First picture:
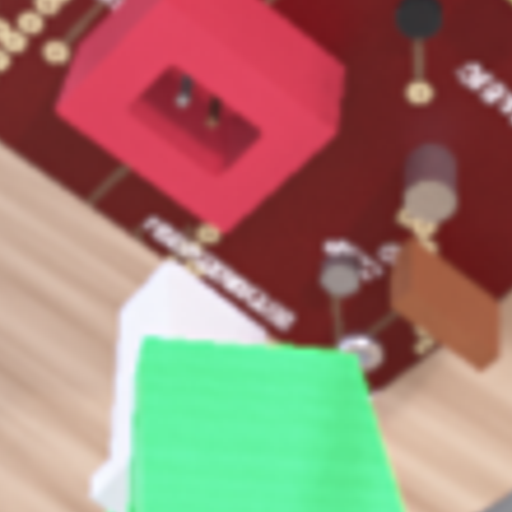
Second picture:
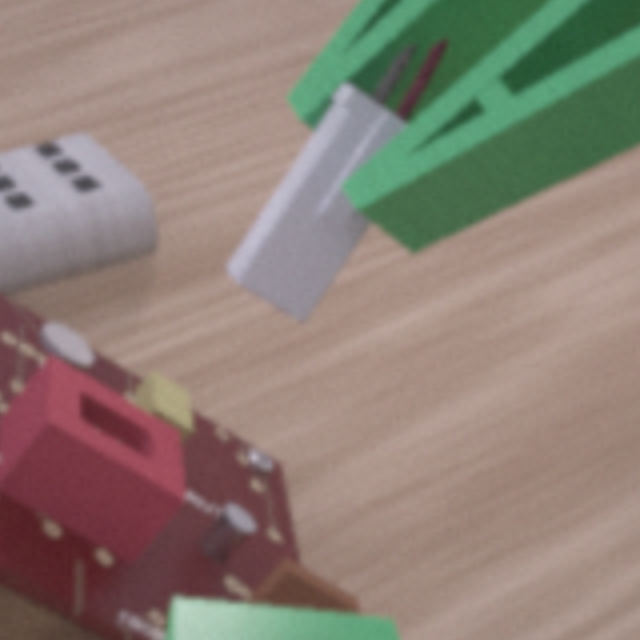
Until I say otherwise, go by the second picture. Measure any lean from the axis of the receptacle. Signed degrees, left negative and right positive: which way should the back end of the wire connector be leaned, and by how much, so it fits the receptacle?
+6°
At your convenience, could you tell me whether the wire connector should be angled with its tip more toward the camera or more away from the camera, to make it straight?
Away
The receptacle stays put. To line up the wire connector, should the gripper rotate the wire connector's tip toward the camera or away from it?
Rotate the tip 13° away from the camera.
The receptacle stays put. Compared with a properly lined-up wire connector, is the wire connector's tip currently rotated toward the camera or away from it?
The tip is rotated 13° toward the camera.
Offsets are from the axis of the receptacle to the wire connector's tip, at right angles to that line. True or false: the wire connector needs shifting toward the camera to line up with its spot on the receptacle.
True
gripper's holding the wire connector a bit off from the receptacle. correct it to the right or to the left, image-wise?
to the left
